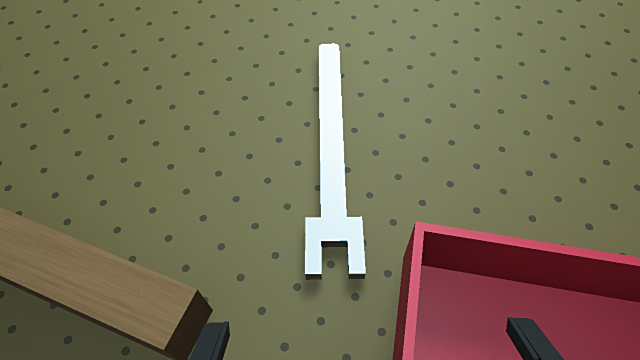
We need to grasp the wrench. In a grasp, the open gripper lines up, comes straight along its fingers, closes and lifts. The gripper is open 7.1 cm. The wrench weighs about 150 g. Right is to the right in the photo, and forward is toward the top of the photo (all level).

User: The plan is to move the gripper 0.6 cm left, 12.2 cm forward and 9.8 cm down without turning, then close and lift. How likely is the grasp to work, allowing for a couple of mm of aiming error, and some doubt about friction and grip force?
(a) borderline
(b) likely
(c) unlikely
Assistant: a

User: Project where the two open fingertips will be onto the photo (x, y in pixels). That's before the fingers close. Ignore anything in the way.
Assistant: (271, 155) and (395, 153)

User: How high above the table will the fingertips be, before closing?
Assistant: 0.6 cm

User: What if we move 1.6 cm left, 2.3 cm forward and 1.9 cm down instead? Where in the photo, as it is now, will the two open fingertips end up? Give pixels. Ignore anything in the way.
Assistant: (198, 268) and (421, 264)

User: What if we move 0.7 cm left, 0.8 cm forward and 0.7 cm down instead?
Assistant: (211, 307) and (465, 303)

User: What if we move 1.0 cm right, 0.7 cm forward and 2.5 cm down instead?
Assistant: (280, 325) and (509, 321)
